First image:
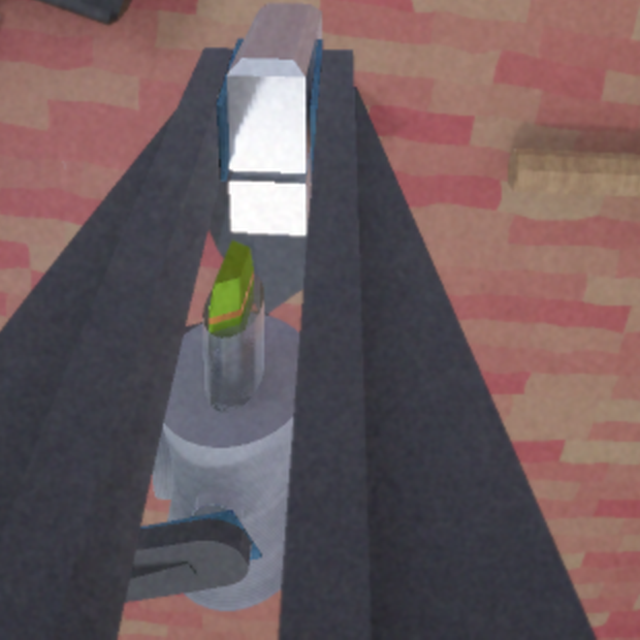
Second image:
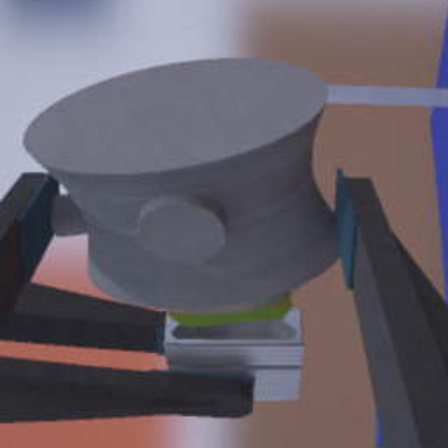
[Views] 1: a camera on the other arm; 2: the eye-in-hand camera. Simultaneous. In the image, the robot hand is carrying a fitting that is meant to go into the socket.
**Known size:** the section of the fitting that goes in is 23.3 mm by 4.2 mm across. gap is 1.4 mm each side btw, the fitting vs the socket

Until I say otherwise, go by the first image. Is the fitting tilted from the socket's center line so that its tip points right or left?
right
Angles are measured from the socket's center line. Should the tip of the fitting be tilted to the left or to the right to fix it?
The tip should be tilted to the left.
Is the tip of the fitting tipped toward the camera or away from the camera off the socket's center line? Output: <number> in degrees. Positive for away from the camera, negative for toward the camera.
11
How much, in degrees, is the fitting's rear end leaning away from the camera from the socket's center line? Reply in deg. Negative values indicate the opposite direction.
-11
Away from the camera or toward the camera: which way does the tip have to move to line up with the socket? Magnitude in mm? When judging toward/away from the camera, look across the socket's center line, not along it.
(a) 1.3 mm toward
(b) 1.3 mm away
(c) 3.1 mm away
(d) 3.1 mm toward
a
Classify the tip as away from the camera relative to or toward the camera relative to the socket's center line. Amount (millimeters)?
away, 1.3 mm
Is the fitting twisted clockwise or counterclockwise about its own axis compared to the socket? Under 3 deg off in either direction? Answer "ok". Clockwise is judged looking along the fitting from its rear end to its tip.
ok
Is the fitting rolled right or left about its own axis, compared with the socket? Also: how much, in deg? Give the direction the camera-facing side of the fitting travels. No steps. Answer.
right, 1 deg
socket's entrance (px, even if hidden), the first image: [280, 186]
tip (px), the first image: [234, 261]
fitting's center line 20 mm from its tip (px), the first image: [235, 376]
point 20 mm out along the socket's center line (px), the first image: [282, 299]
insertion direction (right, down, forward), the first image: [0.02, -0.94, -0.35]
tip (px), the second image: [234, 315]
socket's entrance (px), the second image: [234, 326]
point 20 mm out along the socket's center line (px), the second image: [233, 264]
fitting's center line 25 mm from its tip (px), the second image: [206, 227]
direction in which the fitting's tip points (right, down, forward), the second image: [0.17, 0.69, 0.70]
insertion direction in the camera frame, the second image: [-0.01, 0.70, 0.71]
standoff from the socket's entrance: 13.5 mm
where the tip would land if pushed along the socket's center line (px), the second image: [234, 355]
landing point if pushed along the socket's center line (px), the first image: [230, 183]
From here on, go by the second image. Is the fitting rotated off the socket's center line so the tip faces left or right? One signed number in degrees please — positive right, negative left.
11
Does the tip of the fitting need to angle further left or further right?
Further left
